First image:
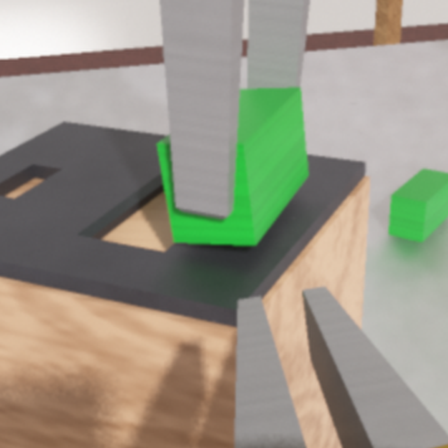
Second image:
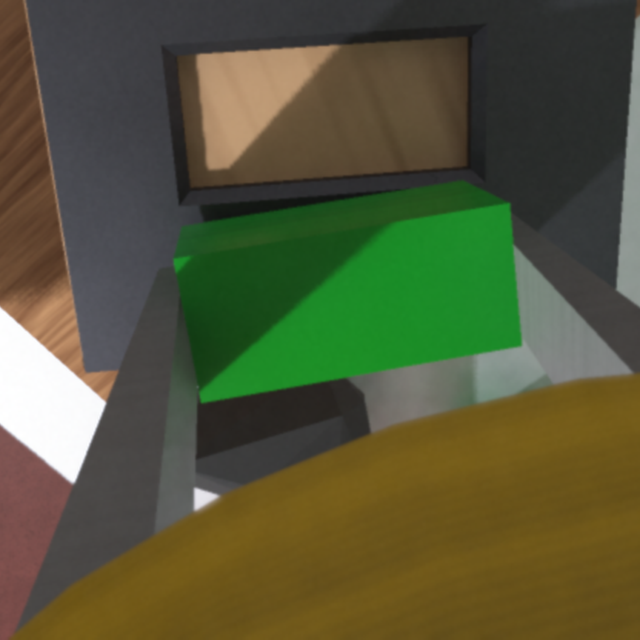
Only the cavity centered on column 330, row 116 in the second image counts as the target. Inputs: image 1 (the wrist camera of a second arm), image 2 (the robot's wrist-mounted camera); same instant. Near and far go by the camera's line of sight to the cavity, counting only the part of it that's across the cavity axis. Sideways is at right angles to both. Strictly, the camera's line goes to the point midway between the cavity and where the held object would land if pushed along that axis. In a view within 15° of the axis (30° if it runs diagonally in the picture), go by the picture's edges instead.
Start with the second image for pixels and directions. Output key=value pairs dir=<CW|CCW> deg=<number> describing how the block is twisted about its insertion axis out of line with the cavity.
dir=CCW deg=5
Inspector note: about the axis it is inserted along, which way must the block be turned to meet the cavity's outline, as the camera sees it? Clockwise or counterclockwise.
clockwise
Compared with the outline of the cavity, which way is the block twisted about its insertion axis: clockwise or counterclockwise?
It's twisted counterclockwise.
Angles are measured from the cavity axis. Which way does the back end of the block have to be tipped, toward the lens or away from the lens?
Away from the lens
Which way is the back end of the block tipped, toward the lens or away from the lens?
Toward the lens
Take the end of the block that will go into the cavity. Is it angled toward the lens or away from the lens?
Away from the lens
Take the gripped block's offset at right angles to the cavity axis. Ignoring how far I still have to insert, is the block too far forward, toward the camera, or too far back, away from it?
It's too far back.
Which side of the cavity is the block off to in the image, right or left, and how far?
Left, 10.7 mm
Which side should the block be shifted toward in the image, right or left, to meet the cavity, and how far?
Right, 10.7 mm
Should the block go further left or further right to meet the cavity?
right
